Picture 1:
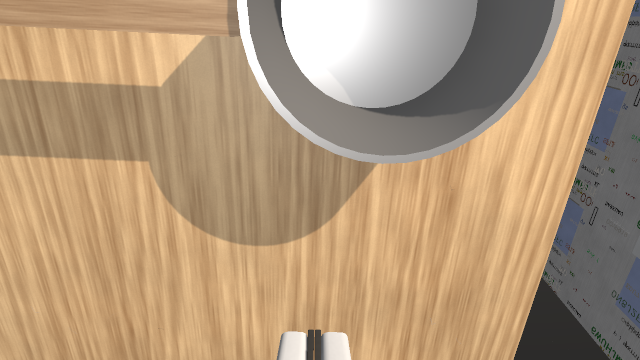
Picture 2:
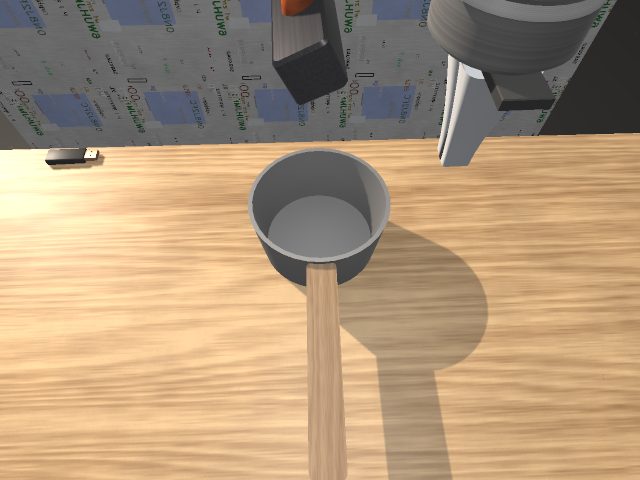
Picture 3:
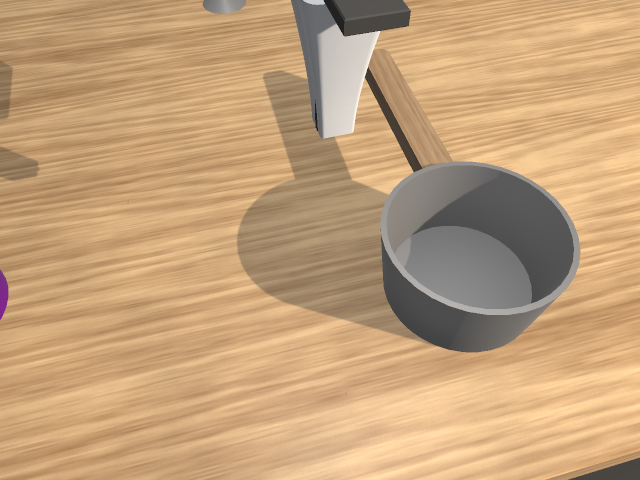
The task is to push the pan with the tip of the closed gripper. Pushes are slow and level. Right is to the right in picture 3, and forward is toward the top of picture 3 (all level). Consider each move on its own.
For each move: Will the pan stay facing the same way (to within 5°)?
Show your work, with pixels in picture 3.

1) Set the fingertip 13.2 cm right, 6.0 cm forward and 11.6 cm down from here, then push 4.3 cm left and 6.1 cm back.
Center of mass: [458, 248]
Path: [512, 197] to [466, 266]
Looking along the push, its line passes 0.9 cm left of the center of mass.
Pushing on the left turns it clockwise.
Answer: No.

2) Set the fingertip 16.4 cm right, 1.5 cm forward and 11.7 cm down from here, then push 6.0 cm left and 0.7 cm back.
Center of mass: [458, 248]
Path: [574, 247] to [487, 256]
Looking along the push, its line passes 0.1 cm left of the center of mass.
That leaves almost no lever to turn it.
Answer: Yes.

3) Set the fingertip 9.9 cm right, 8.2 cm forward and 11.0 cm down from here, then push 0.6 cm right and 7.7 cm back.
Center of mass: [458, 248]
Path: [462, 170] to [491, 253]
Looking along the push, its line passes 2.2 cm left of the center of mass.
Pushing on the left turns it clockwise.
Answer: No.

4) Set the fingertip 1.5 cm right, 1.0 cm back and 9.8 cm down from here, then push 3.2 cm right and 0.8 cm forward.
Center of mass: [458, 248]
Path: [354, 262] to [406, 251]
The line of the push goes through the center of mass.
That leaves almost no lever to turn it.
Answer: Yes.

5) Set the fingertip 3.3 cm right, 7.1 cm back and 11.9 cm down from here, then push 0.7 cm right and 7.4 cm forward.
Center of mass: [458, 248]
Path: [389, 370] to [390, 263]
Looking along the push, its line passes 4.2 cm left of the center of mass.
Pushing on the left turns it clockwise.
Answer: No.

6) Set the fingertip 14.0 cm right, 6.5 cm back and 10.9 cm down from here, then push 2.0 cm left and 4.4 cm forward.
Center of mass: [458, 248]
Path: [579, 352] to [525, 287]
Looking along the push, its line passes 2.3 cm right of the center of mass.
Pushing on the right turns it counterclockwise.
Answer: No.
